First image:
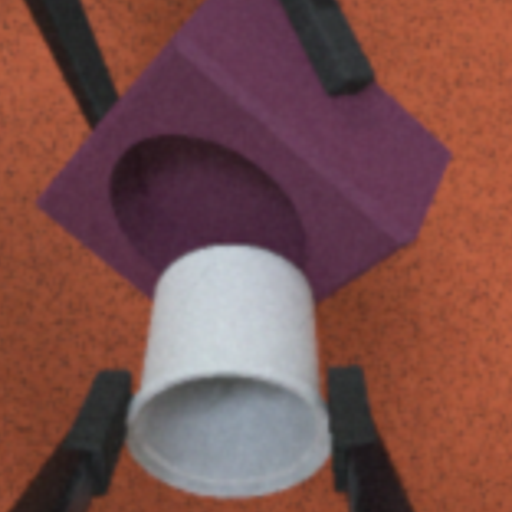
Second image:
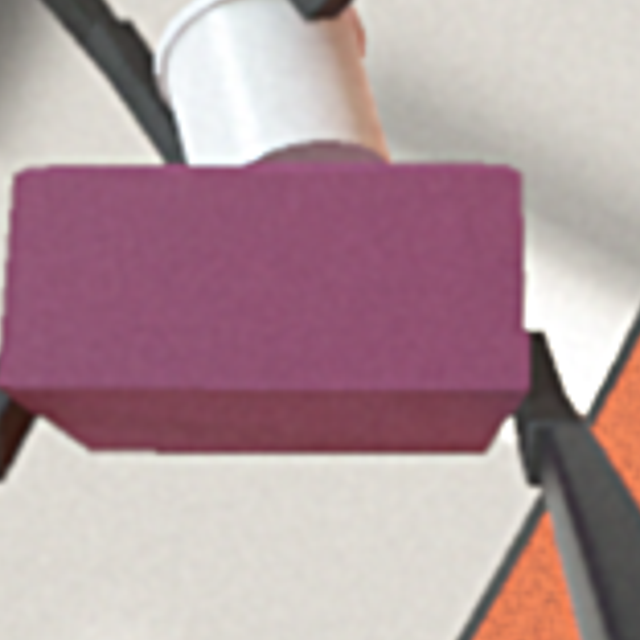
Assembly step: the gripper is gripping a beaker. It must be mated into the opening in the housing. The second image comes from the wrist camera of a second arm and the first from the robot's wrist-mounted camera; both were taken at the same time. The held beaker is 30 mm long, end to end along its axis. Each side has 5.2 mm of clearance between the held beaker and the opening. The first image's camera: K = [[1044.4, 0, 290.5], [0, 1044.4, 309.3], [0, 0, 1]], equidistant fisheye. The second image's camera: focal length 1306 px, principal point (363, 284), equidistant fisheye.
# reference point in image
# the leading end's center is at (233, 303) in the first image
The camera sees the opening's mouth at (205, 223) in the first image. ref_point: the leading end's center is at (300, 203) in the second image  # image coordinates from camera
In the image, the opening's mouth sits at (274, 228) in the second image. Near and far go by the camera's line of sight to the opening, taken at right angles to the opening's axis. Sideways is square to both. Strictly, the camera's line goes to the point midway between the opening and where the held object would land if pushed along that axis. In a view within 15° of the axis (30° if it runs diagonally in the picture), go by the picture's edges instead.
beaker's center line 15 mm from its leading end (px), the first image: (231, 368)
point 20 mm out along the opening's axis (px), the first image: (155, 300)
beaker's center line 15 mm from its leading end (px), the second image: (279, 123)
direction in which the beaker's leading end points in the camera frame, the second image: [0.24, 0.82, -0.52]
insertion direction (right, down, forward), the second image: [0.00, 0.96, -0.27]
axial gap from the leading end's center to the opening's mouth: 8 mm
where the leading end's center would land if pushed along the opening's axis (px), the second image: (300, 255)
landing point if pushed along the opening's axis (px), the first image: (250, 274)
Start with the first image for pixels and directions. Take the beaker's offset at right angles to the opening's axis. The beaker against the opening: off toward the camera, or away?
away
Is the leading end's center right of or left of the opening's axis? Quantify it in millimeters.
12 mm right
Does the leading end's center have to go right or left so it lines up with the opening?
left
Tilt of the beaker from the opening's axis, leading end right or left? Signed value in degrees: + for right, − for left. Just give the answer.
-19
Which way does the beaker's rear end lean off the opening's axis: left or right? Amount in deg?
19° right
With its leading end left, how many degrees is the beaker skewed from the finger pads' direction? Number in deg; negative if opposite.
0
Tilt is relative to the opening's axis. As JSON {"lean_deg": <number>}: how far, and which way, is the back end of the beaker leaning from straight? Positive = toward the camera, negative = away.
{"lean_deg": 10}
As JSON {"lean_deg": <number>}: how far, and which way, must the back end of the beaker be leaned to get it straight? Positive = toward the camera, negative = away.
{"lean_deg": -10}
